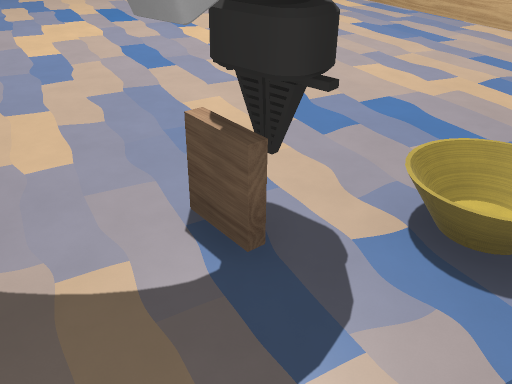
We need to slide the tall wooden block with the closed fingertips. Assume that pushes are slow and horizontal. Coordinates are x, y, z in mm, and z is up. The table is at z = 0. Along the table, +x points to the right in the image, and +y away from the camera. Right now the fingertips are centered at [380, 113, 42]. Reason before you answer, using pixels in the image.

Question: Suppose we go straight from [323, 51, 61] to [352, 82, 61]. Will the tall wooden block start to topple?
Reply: Center of mass: [224, 177]
Path: [177, 165] to [227, 144]
The push is 61 mm up, and the edge of the base is 8 mm past the center of mass.
Tipping takes table friction over about 0.1, and most tables have more.
Answer: Yes.
